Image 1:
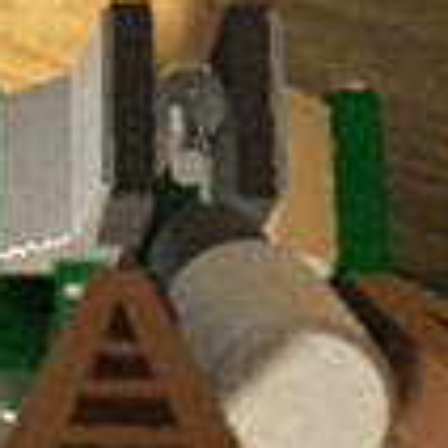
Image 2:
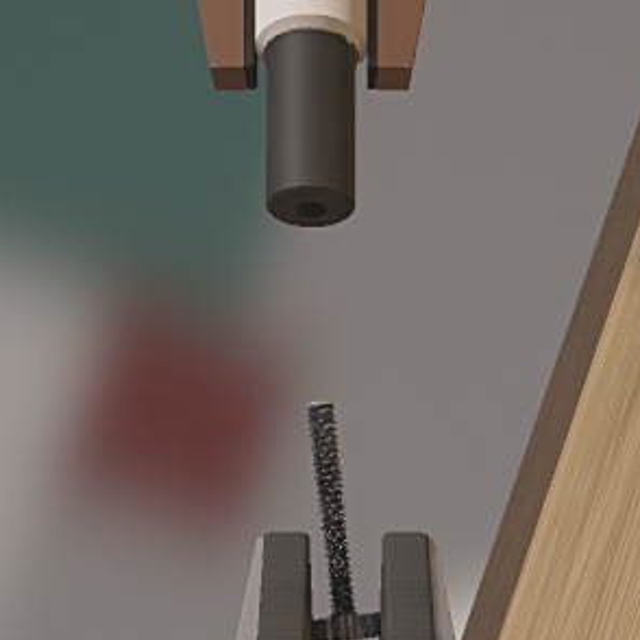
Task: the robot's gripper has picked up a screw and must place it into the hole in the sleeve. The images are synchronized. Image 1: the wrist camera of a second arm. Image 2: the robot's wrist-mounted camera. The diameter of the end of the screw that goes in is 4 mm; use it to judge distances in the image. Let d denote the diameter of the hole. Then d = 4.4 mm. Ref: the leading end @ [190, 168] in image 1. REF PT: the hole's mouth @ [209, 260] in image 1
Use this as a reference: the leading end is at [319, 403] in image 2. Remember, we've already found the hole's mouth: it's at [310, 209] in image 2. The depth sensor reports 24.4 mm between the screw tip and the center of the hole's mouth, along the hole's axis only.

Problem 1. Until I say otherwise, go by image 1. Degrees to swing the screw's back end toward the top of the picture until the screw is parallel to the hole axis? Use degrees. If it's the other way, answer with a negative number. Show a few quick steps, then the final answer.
Leading end at [190, 168]
30 mm back along its center line: [187, 100]
If it were straight, that would be at [157, 119]
The difference has a component of 20.0 px toward the top of the picture
At about 7.93 px/mm, that's 20.0 / 7.93 = 2.5 mm
Its back end leans asin(2.5 / 30) = 5° that way, so its leading end points toward the bottom of the picture
=> -5
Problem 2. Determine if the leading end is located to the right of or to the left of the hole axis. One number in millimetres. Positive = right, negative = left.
+1.2
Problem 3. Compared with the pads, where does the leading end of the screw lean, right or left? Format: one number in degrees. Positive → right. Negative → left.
-7
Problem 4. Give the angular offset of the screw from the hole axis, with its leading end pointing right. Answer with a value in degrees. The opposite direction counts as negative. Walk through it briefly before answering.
Leading end at [190, 168]
30 mm back along its center line: [187, 100]
If it were straight, that would be at [157, 119]
The difference has a component of 28.2 px right
At about 8.07 px/mm, that's 28.2 / 8.07 = 3.5 mm
Its back end leans asin(3.5 / 30) = 7° that way, so its leading end points left
=> -7
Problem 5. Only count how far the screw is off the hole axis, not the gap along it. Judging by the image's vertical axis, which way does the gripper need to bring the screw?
Down
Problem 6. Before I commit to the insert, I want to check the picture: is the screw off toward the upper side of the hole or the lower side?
It's off toward the upper side in the picture.
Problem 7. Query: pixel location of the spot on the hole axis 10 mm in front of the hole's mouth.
[195, 235]
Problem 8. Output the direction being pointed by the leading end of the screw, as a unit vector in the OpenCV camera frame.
[-0.16, 0.33, -0.93]
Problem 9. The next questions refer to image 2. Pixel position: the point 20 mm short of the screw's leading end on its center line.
[337, 554]
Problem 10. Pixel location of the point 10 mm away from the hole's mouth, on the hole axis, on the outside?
[310, 284]
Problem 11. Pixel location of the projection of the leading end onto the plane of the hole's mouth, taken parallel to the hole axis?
[320, 223]
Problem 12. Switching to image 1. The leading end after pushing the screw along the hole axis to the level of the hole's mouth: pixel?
[224, 218]
